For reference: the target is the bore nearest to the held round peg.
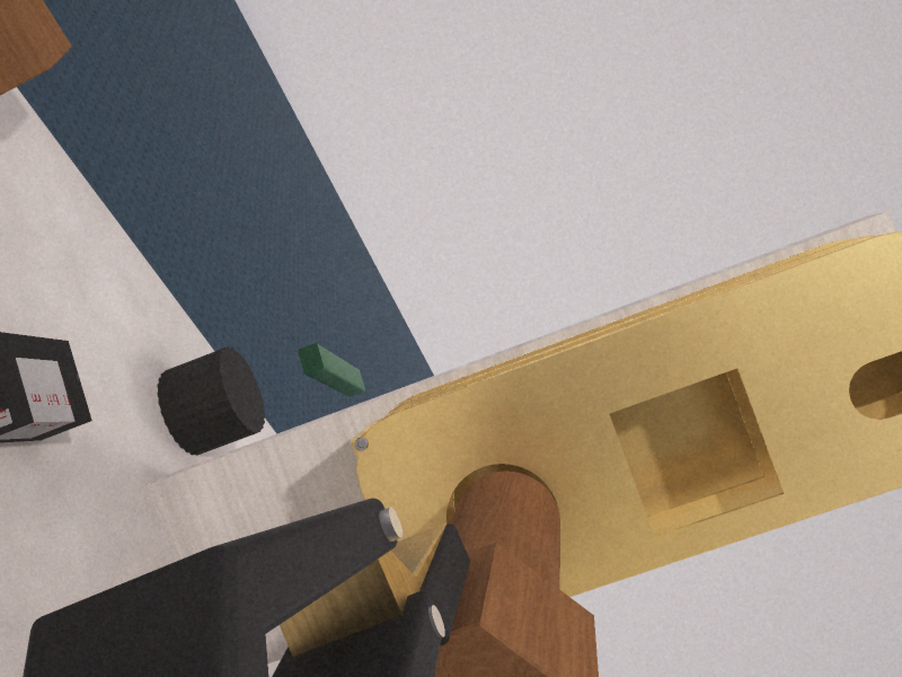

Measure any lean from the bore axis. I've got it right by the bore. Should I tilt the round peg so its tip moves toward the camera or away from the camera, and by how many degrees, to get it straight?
Tip away from the camera, 4.4°
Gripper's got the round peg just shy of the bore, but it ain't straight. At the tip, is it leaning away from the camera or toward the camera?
Toward
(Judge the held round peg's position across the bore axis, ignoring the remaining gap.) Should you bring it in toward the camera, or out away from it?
Out away from it
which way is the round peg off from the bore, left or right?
right
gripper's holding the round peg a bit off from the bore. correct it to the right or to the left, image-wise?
to the left
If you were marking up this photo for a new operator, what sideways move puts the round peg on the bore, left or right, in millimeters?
Left, 1 mm
